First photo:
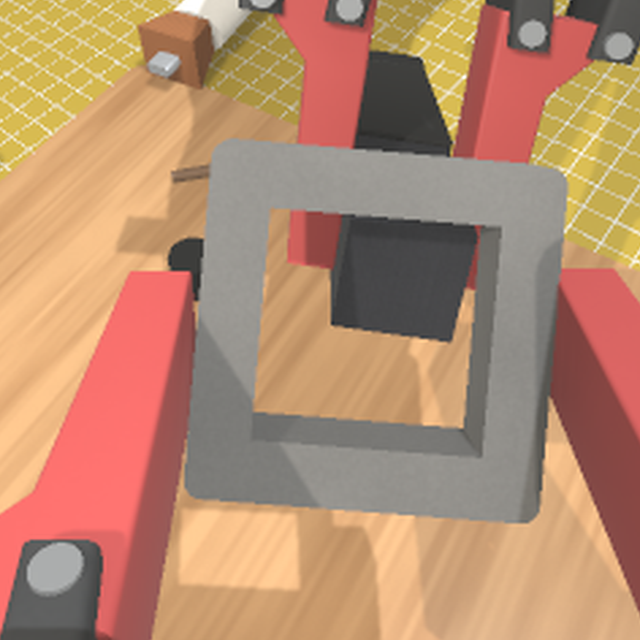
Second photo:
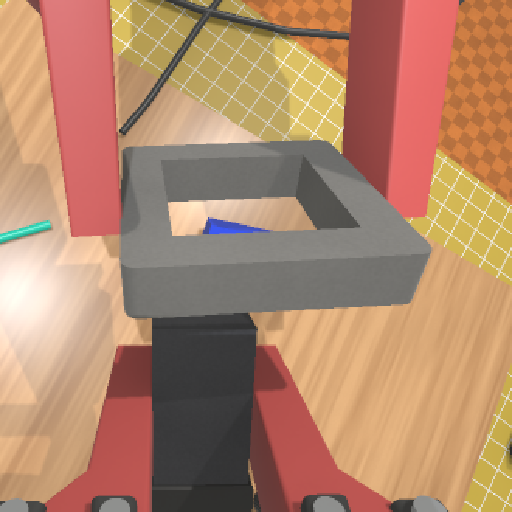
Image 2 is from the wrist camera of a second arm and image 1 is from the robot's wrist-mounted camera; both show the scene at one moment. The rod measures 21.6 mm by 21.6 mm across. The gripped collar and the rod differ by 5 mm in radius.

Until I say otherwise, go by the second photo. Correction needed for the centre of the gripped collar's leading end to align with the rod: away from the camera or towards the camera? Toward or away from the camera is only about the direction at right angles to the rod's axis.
Away
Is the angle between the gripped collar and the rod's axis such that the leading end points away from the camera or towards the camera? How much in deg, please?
Away, 21°
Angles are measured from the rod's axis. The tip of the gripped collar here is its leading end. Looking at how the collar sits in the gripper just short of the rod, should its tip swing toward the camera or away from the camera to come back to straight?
Its tip should swing 21° toward the camera.
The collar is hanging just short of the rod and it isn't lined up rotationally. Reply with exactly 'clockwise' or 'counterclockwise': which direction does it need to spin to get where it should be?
clockwise
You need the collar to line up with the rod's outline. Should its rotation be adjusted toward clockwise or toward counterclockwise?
It should be adjusted toward clockwise.
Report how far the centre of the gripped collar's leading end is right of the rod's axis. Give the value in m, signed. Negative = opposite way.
0.0085
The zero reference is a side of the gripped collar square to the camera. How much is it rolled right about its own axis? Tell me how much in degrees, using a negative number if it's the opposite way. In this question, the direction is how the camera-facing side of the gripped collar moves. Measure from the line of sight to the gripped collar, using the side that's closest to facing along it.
15
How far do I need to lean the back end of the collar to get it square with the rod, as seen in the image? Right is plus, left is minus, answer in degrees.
-2°
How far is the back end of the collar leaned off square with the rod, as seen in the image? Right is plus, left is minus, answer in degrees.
2°
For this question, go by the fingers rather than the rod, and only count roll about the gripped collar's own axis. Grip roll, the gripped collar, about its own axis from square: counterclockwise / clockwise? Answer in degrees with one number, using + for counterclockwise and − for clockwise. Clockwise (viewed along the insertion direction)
-5
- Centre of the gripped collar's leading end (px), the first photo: (367, 314)
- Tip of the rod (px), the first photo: (402, 282)
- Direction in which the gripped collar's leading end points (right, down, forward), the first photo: [-0.02, -0.01, 1.00]
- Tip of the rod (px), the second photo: (200, 310)
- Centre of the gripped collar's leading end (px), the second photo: (242, 234)
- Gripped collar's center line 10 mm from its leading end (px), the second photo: (247, 190)
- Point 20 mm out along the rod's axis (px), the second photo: (202, 223)
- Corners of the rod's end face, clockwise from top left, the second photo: (153, 296), (239, 295), (257, 328), (151, 328)
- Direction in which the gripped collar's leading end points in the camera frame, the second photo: [0.01, 0.80, 0.60]
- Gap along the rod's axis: 0.0184 m
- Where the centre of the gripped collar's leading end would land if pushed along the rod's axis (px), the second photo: (238, 318)
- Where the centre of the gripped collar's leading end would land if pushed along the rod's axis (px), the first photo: (361, 250)
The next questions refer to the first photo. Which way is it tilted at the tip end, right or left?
left
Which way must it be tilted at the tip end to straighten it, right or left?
right
